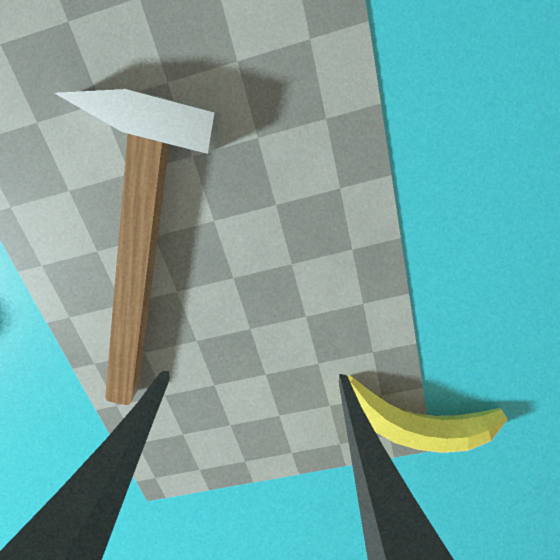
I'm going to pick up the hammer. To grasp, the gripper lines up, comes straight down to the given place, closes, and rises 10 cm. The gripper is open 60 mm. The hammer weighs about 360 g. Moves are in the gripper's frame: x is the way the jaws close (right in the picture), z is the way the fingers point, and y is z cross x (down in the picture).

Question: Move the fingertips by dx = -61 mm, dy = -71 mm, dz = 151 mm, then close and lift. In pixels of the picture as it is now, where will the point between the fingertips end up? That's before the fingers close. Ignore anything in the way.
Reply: (174, 137)

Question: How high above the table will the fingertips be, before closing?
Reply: 6 mm

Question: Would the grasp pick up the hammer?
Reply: Yes

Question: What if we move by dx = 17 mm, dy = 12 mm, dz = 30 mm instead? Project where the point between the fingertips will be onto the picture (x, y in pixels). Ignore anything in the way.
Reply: (297, 356)
